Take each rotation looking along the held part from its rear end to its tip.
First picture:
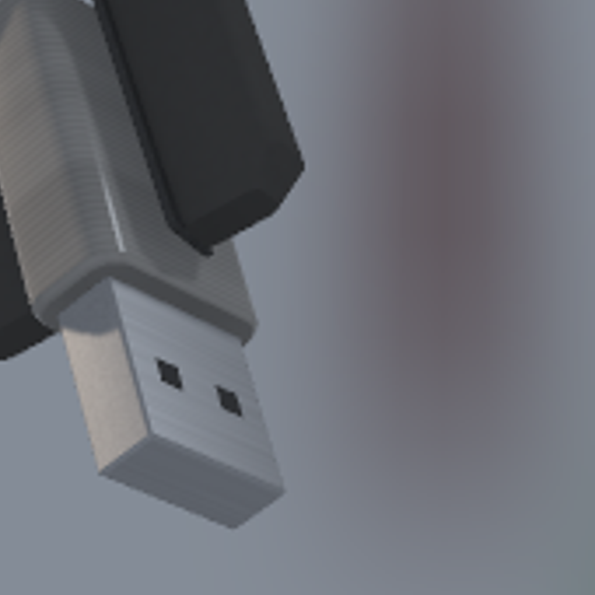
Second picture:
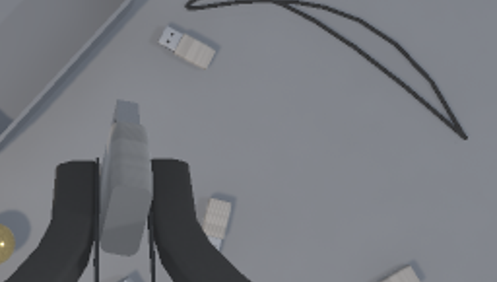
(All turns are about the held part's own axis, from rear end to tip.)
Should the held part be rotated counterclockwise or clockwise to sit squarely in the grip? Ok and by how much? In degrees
Counterclockwise, 13°
